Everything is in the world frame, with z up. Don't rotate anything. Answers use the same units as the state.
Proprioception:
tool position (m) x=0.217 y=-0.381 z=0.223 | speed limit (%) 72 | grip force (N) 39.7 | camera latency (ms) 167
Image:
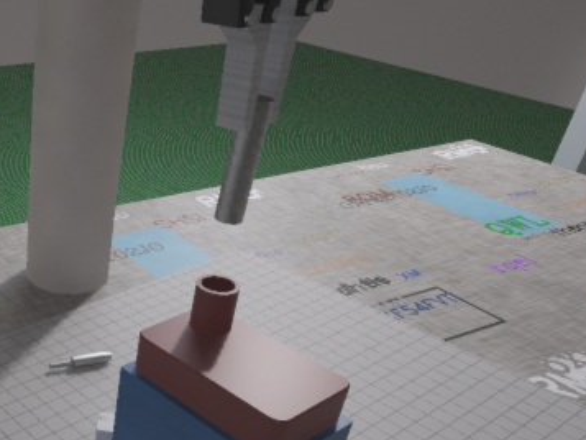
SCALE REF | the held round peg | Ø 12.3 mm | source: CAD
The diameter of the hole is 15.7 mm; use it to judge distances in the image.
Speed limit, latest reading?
72%
